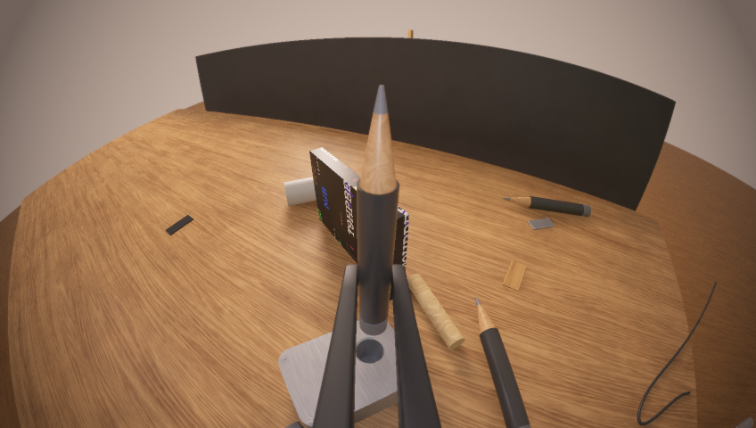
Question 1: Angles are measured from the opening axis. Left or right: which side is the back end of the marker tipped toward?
Right
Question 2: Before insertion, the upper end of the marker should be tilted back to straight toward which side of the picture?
Left
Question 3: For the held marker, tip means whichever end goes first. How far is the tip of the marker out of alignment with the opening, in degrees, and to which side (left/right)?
2 degrees, left
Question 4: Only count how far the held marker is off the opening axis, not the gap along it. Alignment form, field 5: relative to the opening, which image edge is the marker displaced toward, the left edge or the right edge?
Right edge
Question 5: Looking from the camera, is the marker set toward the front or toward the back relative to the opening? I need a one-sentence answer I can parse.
It is set toward the back.
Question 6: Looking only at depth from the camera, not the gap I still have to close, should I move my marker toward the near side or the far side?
Toward the near side.
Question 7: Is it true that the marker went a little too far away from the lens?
Yes
